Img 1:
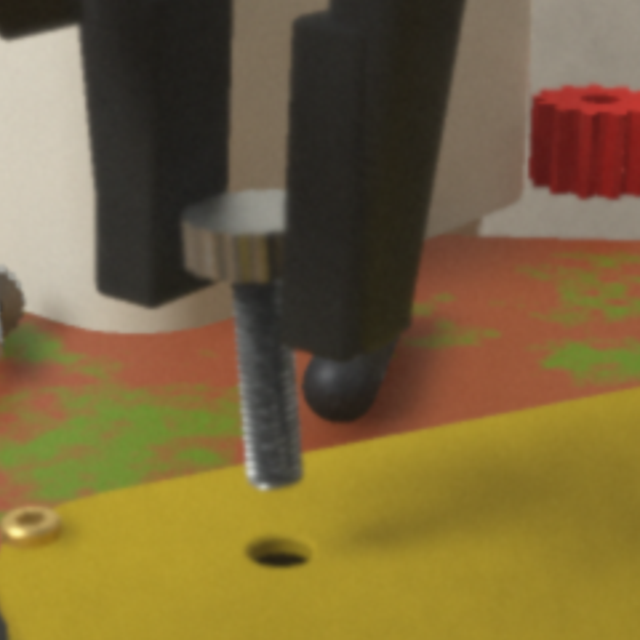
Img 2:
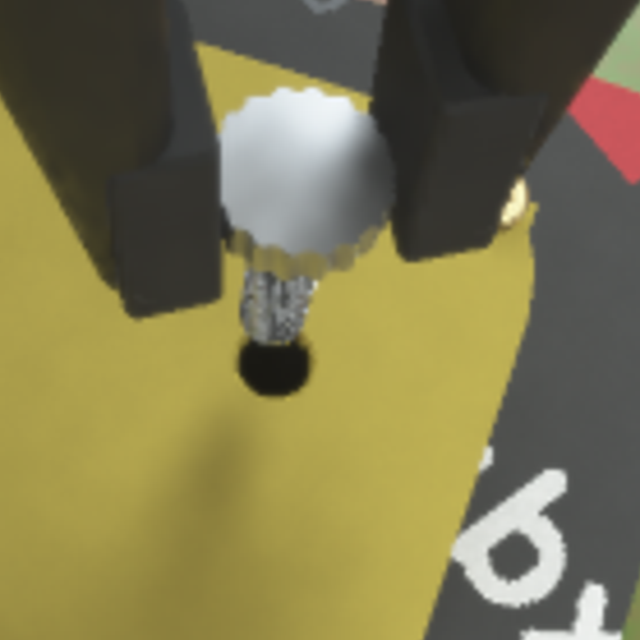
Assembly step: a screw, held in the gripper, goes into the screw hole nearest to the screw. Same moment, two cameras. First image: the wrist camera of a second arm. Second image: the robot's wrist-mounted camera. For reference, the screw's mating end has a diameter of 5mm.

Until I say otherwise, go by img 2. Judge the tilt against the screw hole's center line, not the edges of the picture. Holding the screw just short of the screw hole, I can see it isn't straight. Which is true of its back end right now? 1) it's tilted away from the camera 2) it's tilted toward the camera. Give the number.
1
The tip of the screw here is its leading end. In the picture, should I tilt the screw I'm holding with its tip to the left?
No
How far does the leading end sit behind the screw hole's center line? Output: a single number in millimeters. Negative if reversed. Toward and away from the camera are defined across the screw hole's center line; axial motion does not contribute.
1.0
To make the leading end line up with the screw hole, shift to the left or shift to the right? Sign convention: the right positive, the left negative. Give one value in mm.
0.7
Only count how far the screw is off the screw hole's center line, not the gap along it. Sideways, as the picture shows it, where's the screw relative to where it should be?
Too far left
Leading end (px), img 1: (275,478)
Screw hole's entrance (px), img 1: (281,550)
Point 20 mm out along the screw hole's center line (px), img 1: (279,338)
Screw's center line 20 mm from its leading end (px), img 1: (258,258)
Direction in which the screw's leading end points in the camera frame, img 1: [0.05, 0.91, 0.42]
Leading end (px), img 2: (272,315)
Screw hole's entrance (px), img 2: (274,361)
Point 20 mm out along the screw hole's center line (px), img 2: (288,268)
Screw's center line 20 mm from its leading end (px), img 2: (297,197)
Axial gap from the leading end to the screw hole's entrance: 7.6 mm
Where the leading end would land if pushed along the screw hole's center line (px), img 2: (267,348)
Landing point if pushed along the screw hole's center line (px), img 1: (276,555)
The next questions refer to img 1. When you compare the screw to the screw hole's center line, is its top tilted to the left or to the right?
Left
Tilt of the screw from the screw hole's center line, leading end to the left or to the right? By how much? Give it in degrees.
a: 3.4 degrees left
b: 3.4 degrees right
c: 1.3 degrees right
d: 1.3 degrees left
b
